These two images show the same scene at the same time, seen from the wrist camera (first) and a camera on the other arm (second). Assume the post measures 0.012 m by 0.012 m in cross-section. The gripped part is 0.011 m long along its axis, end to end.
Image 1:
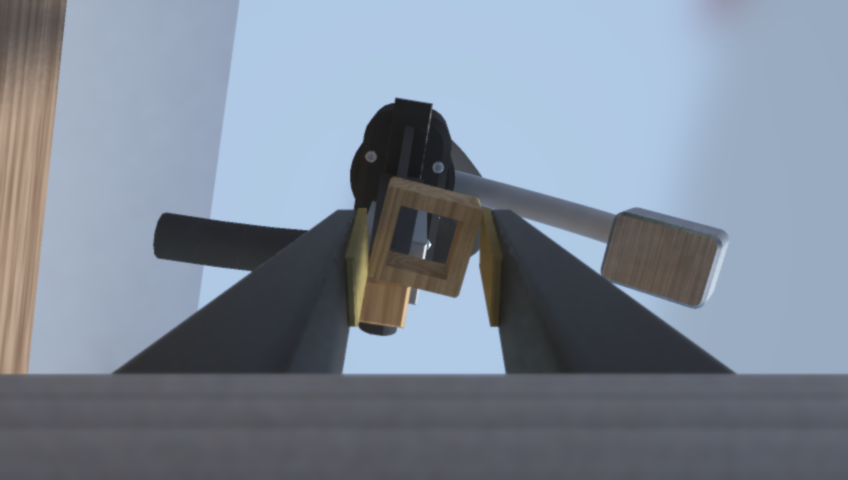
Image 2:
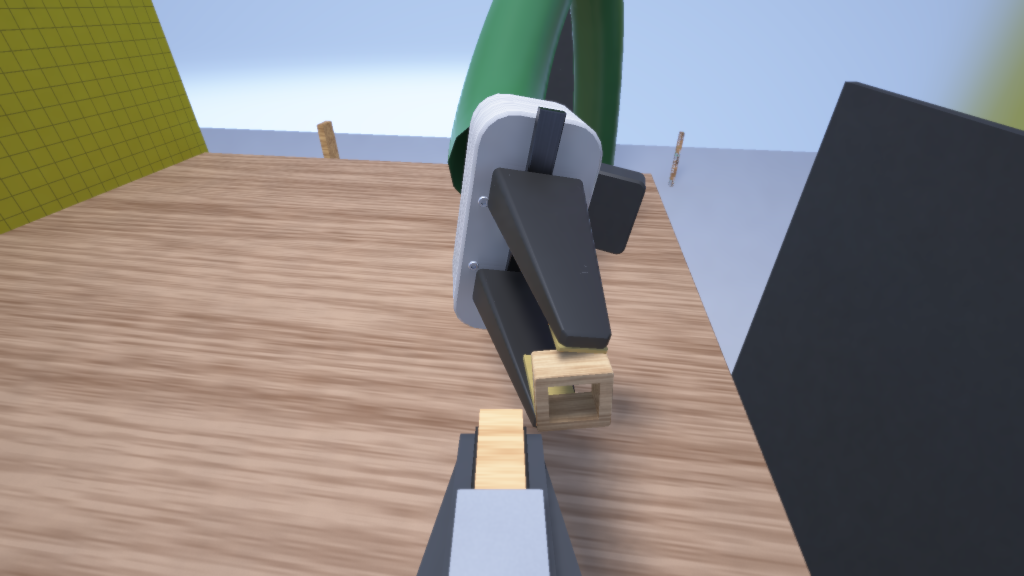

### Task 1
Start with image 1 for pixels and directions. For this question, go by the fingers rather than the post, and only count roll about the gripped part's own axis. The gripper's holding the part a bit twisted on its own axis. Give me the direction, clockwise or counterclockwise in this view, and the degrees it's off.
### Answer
Clockwise, 15°

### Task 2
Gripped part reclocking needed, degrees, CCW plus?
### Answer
+15°

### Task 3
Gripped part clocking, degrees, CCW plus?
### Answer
-15°

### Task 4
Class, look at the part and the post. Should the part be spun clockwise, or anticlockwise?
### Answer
anticlockwise

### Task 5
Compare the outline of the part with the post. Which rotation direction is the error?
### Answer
Clockwise

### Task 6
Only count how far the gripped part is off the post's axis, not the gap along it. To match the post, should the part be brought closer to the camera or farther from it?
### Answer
Farther

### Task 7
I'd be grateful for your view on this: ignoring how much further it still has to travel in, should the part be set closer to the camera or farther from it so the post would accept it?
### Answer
farther

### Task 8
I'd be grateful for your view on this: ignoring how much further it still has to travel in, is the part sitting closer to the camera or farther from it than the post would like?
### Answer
closer

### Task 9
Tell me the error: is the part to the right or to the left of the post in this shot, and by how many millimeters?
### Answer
To the right, 8 millimeters
